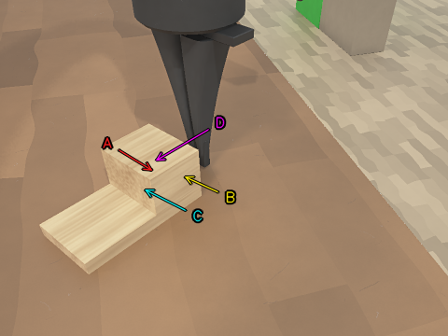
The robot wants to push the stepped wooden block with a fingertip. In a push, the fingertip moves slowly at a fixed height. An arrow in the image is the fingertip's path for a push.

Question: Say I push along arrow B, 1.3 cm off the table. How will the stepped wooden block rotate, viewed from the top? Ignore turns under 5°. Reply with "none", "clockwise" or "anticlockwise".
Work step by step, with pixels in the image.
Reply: The push goes from (217, 192) to (185, 177).
In the image, it goes mostly left.
The center of mass is at (140, 185). Projected to the push's height, it's at (141, 190).
The push's line passes above the center of mass.
Pushing left, above the center of mass, turns it counterclockwise.
Answer: anticlockwise
